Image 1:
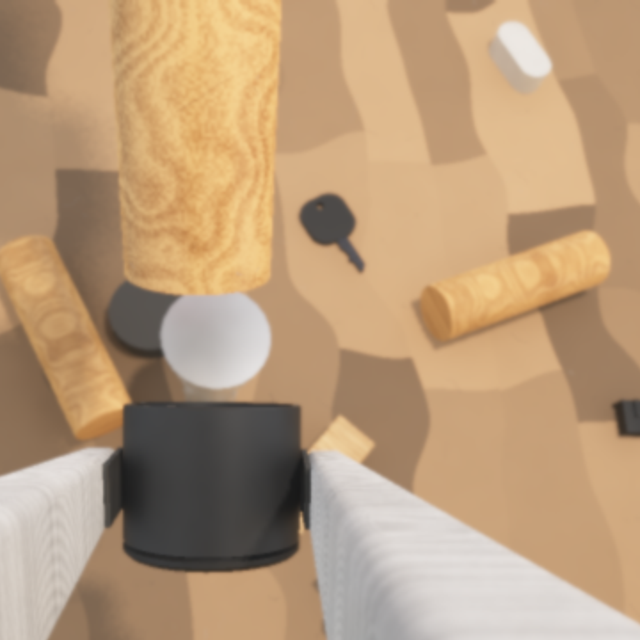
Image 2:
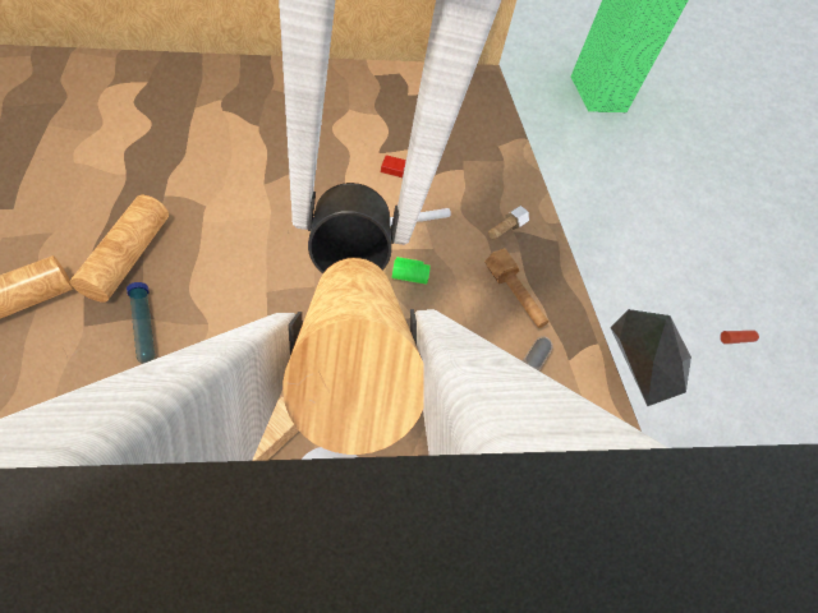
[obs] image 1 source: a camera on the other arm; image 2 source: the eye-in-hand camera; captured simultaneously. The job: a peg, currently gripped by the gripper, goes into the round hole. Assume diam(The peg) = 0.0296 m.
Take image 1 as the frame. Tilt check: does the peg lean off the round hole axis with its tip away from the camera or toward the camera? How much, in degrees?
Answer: Away, 24.6°
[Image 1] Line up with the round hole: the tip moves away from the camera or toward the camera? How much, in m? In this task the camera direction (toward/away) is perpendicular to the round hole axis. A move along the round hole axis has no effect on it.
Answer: Toward, 0.0047 m
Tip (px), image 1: (198, 273)
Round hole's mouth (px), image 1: (213, 404)
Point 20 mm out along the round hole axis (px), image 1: (213, 304)
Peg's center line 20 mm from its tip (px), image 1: (197, 170)
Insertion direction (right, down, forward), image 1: [-0.01, 1.00, 0.07]
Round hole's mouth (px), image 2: (350, 249)
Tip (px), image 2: (354, 295)
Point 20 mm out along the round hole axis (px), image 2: (348, 275)
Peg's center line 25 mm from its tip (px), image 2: (354, 310)
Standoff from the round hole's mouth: 0.0268 m
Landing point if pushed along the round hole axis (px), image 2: (356, 259)
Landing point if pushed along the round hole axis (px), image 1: (197, 403)
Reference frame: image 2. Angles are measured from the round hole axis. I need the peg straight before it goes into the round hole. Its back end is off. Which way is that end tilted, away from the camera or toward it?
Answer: Toward the camera.
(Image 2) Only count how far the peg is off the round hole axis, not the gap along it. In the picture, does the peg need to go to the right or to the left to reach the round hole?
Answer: It needs to go to the left.
